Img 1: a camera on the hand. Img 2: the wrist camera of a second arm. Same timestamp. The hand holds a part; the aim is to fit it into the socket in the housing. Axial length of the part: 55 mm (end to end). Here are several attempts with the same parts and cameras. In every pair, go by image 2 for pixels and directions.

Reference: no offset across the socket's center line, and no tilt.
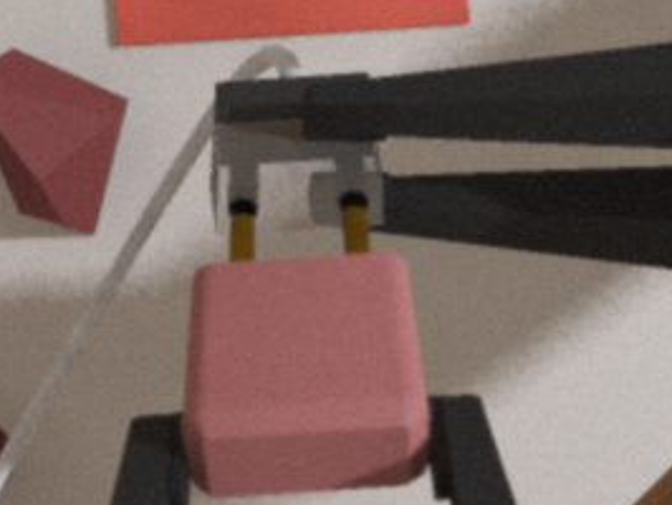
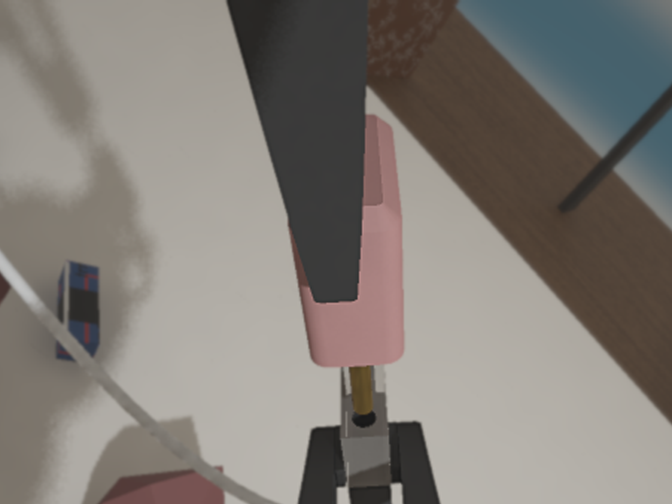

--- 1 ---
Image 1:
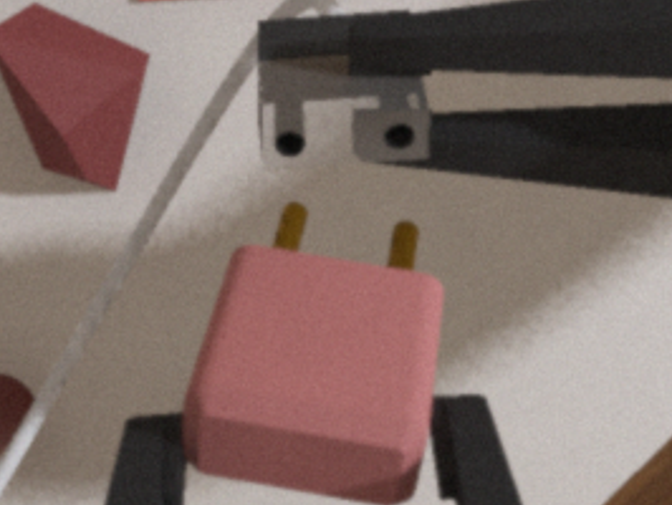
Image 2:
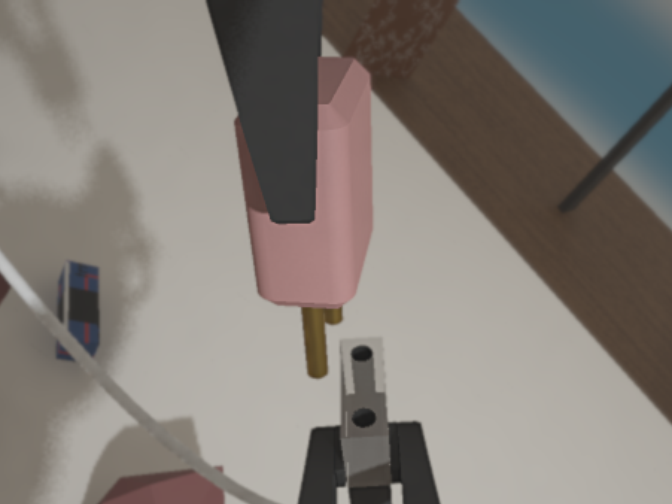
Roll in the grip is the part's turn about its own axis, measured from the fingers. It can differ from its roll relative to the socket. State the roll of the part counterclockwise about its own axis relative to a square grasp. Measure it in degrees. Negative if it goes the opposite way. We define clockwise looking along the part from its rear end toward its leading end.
-9
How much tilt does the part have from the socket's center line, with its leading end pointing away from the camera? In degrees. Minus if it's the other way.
-11
